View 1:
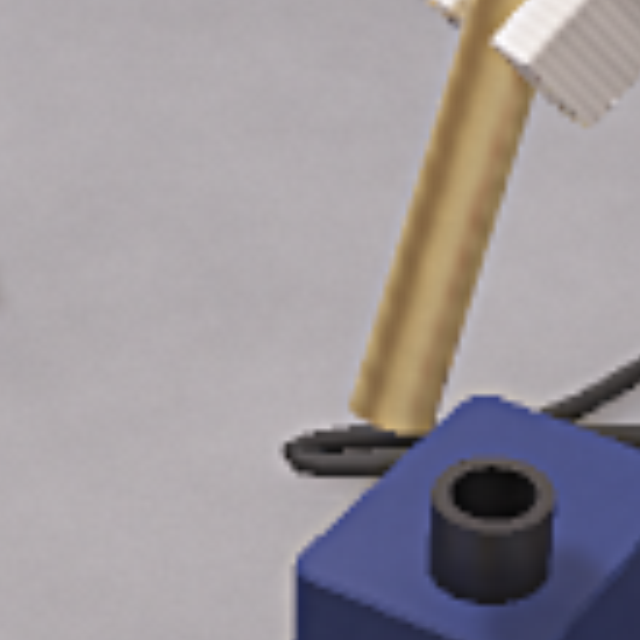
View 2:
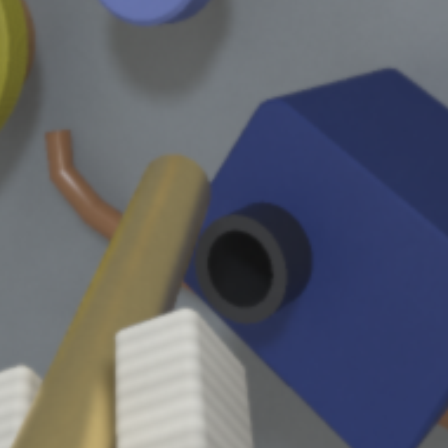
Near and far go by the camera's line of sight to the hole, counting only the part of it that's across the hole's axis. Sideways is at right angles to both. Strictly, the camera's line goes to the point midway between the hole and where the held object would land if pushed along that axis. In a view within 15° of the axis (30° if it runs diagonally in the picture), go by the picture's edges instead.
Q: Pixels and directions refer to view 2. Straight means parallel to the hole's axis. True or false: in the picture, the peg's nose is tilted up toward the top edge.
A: True

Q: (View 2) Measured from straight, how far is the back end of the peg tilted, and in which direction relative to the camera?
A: 7°, toward the camera

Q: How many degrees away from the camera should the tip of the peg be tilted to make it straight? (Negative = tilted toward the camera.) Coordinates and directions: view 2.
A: -7°

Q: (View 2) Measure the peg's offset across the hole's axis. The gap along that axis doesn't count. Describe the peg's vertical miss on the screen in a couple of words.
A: Too far up

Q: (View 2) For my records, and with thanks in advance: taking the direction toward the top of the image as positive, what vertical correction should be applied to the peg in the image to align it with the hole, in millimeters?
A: -11.8 mm
